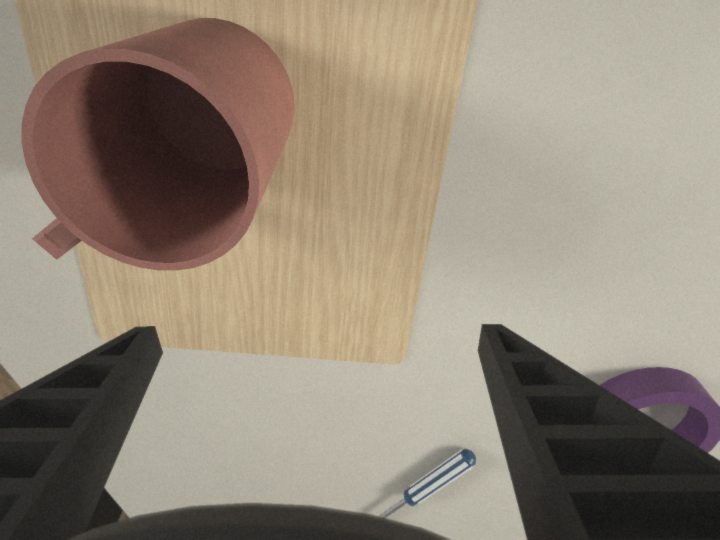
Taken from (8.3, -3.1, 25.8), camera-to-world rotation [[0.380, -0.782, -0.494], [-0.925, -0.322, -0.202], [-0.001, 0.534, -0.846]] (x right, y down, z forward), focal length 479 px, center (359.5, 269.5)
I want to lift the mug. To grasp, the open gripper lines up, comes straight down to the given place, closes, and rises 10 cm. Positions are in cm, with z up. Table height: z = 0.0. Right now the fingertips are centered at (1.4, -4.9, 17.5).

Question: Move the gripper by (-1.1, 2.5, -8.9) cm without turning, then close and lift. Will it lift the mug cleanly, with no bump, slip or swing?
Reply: Yes.

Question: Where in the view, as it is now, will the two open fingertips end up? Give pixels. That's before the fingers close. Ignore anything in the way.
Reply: (170, 188) and (358, 186)

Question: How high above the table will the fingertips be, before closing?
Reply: 8.6 cm

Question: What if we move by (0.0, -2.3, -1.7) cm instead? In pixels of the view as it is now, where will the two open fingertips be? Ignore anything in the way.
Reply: (268, 323) and (541, 321)

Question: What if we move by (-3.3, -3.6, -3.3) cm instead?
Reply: (285, 376) and (501, 375)

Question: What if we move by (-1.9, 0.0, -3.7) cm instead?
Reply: (190, 306) and (422, 304)

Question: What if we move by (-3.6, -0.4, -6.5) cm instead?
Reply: (215, 297) and (405, 296)

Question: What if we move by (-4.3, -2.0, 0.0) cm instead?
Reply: (205, 470) and (464, 469)

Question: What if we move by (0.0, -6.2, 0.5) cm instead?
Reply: (411, 427) and (709, 425)
